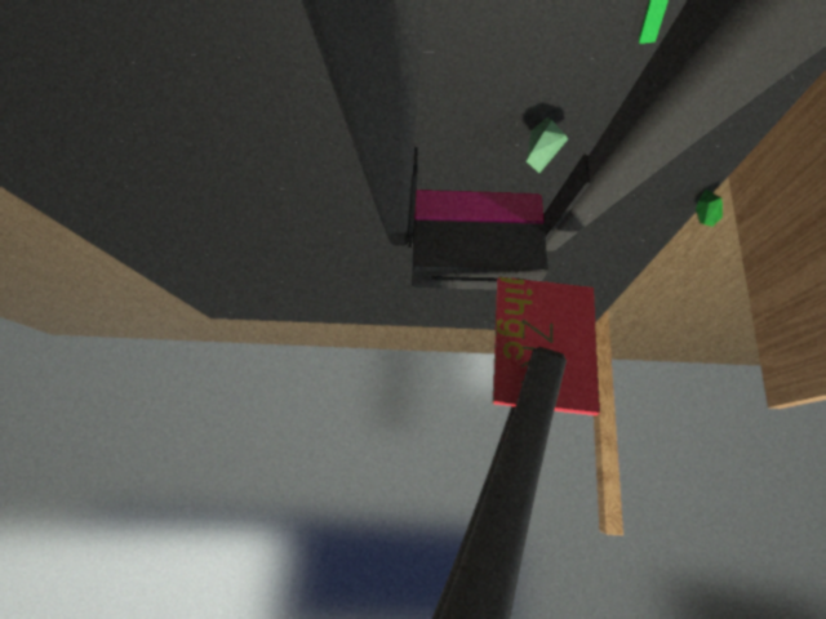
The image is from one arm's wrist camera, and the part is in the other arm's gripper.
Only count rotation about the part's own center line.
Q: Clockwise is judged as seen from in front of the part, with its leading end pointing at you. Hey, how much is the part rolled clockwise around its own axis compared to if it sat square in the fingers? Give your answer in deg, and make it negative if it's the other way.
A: -7

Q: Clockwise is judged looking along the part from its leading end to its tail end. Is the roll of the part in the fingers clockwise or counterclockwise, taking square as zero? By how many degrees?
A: 7° counterclockwise

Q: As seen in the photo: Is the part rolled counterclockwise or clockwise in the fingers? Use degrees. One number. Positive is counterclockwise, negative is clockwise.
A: -7
